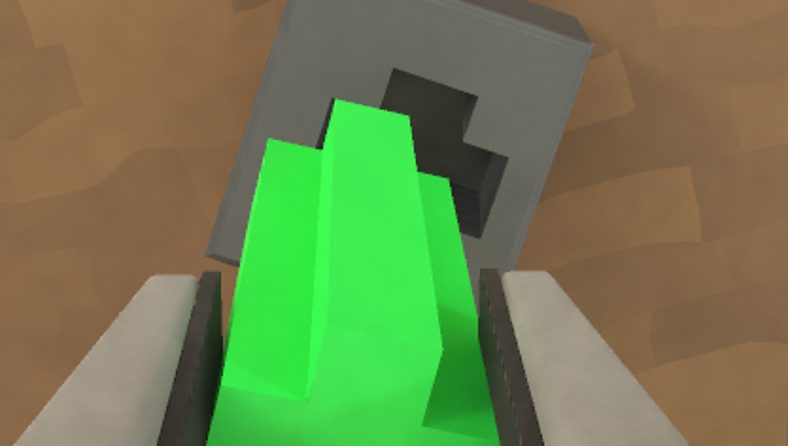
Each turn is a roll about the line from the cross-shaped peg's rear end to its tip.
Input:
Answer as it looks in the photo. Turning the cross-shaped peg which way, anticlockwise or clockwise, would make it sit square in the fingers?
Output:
Anticlockwise

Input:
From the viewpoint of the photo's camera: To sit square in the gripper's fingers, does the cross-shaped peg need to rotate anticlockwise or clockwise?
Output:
Anticlockwise

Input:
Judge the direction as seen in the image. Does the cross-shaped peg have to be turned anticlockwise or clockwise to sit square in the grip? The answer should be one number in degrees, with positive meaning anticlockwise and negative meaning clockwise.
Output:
+14

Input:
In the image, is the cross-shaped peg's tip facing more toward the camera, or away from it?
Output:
Away
